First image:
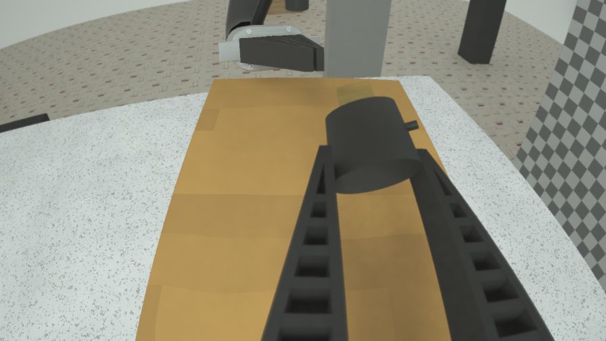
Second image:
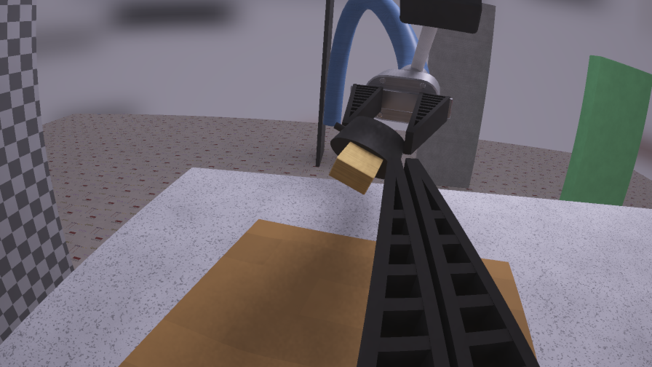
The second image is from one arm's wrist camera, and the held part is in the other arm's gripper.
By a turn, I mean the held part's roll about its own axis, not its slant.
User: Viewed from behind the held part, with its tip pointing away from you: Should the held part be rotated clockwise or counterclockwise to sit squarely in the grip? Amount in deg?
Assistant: clockwise, 21°
